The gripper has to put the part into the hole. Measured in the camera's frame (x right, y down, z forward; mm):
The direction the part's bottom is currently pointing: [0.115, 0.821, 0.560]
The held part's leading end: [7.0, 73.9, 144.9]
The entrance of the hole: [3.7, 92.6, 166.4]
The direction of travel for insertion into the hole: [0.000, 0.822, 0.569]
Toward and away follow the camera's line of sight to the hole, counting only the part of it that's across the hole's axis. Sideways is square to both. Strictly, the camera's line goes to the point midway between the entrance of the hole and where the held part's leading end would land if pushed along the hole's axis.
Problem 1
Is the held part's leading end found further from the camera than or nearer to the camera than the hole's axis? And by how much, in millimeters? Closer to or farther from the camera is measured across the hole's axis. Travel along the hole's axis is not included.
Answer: nearer, 6.8 mm
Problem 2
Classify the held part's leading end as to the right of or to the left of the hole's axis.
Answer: right
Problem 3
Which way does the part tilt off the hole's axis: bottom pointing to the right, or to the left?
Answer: right
